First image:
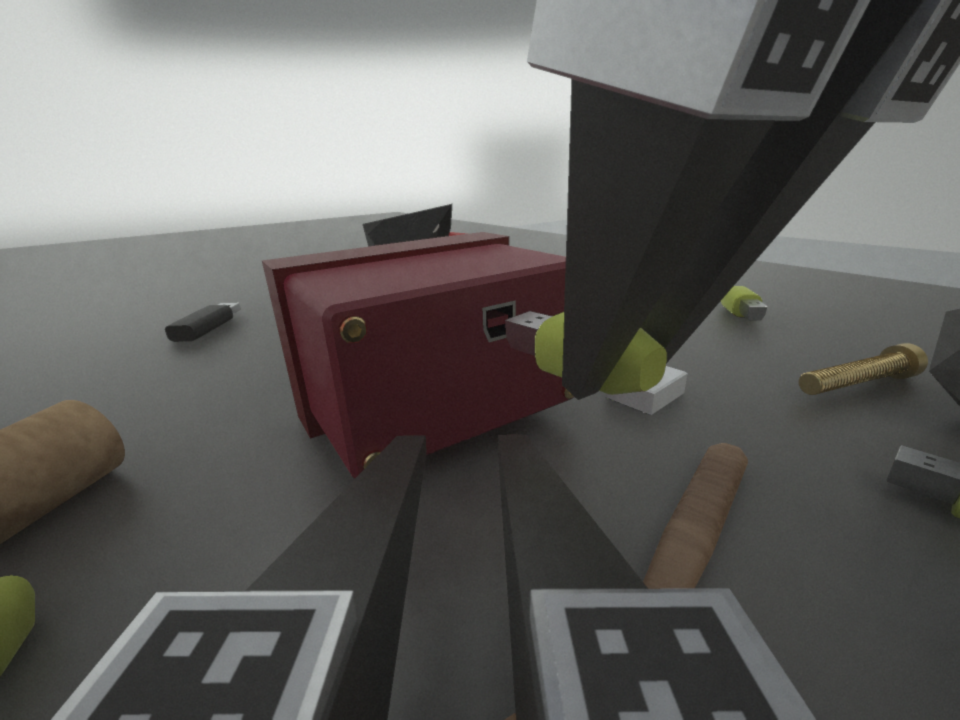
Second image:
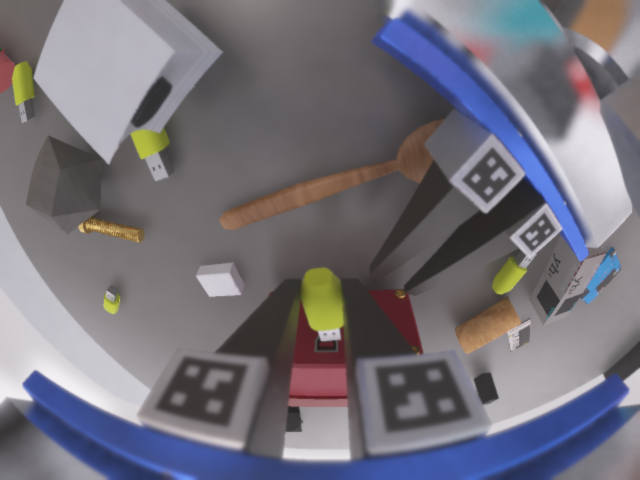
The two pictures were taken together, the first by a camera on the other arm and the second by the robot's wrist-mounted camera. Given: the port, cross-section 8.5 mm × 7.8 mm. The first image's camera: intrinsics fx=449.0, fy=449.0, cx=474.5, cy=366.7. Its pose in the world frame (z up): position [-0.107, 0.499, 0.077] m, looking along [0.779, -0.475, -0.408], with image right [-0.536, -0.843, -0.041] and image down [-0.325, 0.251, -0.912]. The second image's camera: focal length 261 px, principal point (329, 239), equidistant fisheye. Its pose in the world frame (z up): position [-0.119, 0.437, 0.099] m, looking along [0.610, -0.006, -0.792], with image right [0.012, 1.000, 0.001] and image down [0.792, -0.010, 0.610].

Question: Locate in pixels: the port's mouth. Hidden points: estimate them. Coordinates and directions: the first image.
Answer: (499, 322)
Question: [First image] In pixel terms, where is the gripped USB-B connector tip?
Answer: (517, 330)
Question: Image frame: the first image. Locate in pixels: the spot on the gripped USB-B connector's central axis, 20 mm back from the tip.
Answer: (584, 349)
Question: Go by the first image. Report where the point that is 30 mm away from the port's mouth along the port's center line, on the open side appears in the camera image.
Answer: (582, 357)
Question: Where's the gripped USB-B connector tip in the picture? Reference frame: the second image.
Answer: (330, 333)
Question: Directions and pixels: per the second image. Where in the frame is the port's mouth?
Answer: (326, 342)
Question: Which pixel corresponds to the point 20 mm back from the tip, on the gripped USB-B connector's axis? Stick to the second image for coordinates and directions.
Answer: (324, 305)
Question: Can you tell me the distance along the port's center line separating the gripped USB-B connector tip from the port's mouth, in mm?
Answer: 10.3
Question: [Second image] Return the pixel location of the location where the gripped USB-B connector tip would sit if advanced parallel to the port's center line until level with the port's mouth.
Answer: (330, 344)
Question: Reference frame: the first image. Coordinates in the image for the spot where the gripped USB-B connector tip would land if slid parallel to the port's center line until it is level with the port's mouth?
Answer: (493, 319)
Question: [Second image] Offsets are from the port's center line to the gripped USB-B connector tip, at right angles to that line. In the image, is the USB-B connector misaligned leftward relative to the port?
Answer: No
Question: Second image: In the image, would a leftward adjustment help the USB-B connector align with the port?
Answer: Yes
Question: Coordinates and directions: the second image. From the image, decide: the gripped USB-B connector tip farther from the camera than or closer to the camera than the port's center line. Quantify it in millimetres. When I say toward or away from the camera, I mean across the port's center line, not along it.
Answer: 1.1 mm closer
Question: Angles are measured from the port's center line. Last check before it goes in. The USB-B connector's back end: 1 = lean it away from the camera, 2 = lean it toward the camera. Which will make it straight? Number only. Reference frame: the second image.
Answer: 1
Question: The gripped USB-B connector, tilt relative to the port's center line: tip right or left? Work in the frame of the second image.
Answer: Right
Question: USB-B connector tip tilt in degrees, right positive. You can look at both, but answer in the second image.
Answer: 6
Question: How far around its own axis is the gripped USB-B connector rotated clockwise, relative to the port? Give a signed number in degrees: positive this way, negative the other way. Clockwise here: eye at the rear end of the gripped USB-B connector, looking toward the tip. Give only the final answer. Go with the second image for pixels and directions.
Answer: -3
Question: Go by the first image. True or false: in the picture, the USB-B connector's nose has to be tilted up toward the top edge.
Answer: True
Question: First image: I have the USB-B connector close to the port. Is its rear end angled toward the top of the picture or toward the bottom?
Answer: Top
